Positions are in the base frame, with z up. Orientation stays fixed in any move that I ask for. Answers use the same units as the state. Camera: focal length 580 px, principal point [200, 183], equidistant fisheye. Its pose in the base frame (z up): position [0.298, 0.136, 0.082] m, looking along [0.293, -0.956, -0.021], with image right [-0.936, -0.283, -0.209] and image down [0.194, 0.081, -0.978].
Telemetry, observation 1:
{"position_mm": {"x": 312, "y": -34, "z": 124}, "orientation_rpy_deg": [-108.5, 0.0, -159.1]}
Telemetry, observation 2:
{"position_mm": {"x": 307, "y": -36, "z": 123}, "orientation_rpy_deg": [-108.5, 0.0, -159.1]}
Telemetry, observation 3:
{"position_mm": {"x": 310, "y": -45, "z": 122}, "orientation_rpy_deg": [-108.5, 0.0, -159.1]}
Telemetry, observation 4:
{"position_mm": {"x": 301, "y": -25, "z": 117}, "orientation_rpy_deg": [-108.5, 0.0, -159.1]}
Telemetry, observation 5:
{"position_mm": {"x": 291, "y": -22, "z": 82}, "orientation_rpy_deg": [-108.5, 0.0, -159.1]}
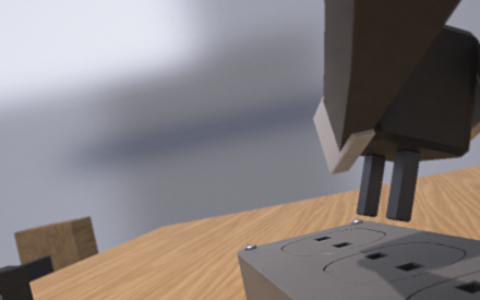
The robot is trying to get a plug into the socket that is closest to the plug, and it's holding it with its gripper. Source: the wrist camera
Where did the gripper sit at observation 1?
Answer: {"x": 312, "y": -34, "z": 124}
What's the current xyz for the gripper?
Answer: {"x": 291, "y": -22, "z": 82}
